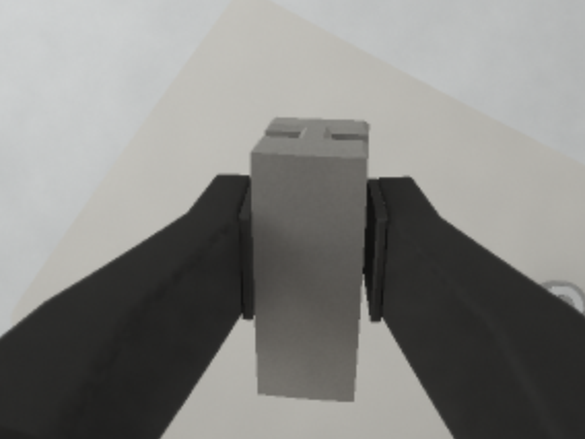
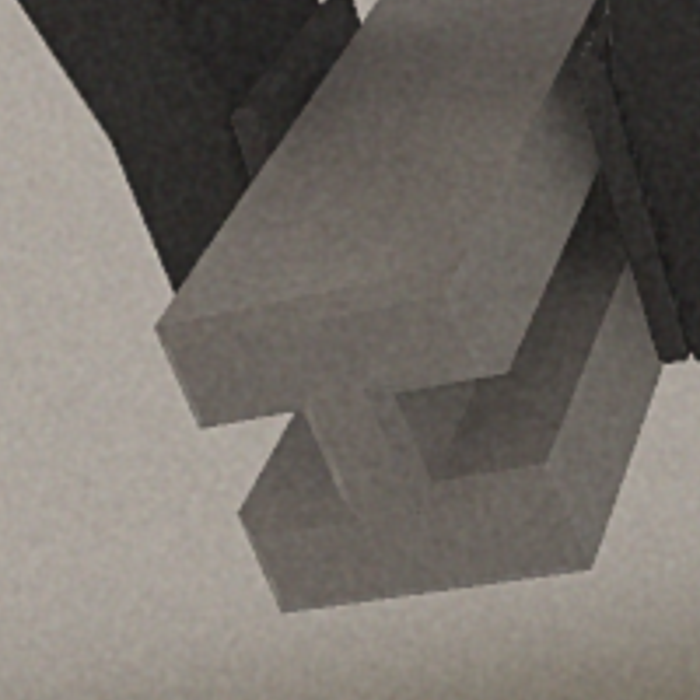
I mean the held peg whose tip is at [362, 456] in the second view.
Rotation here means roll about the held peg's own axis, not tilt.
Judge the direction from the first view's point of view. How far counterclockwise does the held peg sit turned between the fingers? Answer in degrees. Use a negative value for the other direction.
-6
